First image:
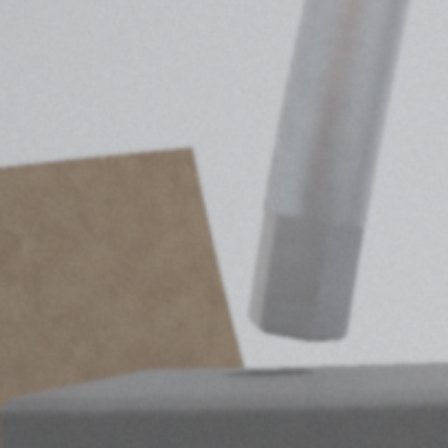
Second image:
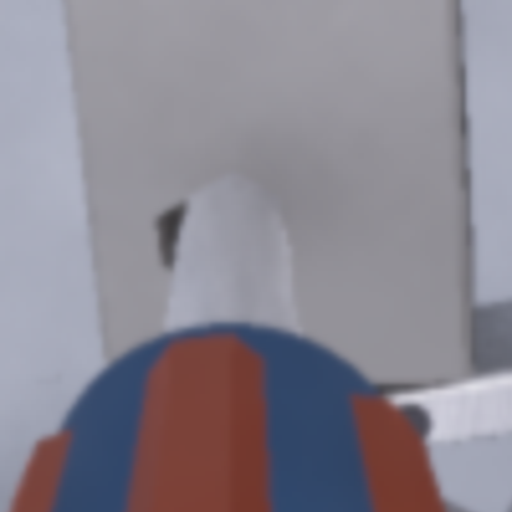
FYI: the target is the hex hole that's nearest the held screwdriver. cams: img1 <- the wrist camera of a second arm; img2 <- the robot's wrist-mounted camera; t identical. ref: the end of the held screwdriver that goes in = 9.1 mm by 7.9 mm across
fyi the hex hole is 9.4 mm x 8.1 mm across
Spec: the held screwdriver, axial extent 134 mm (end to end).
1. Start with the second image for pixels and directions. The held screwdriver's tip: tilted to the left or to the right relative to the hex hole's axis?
left
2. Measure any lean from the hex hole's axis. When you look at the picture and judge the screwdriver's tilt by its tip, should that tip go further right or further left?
The tip should go further right.
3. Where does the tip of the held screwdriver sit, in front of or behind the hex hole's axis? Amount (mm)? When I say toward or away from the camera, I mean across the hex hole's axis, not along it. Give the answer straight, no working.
4.2 mm in front
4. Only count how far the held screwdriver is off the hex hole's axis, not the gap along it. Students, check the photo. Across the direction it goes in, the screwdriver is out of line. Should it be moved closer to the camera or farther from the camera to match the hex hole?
Farther
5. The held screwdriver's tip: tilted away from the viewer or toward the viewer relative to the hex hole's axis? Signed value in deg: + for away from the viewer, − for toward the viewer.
+13
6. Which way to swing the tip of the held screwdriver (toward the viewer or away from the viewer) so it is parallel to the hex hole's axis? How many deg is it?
13 degrees toward
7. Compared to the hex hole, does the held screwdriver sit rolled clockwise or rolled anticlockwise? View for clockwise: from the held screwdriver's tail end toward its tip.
clockwise
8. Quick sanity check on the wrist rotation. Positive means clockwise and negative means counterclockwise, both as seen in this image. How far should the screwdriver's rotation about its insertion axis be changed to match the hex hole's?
-4°
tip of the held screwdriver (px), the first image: (295, 332)
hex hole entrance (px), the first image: (268, 373)
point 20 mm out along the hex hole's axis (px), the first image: (264, 152)
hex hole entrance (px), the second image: (203, 240)
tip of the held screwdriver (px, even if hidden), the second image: (233, 221)
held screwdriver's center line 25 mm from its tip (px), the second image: (232, 280)
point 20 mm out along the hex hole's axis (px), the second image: (174, 335)
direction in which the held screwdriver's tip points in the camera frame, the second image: [0.01, -0.15, 0.99]
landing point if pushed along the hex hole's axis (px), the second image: (237, 205)
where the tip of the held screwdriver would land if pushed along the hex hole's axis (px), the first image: (297, 374)
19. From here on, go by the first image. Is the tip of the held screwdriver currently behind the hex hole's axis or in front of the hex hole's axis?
in front
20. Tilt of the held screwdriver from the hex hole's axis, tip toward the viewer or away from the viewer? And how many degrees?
9 degrees away
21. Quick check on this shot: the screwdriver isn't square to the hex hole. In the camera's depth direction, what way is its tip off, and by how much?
Away from the camera, 9°
